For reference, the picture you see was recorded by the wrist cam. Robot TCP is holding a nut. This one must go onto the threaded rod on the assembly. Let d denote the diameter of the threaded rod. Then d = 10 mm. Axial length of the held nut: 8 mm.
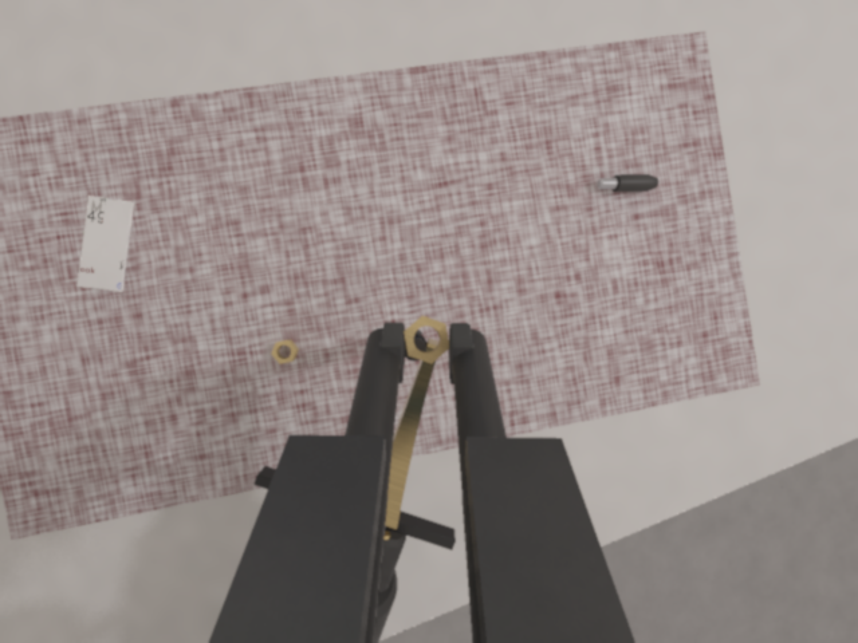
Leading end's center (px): (425, 339)
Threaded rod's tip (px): (414, 349)
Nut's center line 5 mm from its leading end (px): (426, 339)
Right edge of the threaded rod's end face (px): (426, 349)
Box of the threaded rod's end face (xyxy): [402, 337, 426, 361]
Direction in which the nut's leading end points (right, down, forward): [-0.07, 0.01, 1.00]
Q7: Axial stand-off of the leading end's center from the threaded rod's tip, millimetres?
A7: Can't tell exactly from nearly end-on: about 0 to 15 mm. A look from the side would help.
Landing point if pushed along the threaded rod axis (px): (425, 338)
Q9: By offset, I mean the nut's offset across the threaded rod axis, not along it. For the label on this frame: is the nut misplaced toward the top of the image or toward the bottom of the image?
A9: Top
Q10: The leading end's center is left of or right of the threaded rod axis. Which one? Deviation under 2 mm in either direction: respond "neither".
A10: Right
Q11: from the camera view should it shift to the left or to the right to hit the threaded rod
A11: to the left
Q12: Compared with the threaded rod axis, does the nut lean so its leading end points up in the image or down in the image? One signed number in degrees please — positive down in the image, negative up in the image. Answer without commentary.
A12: 1
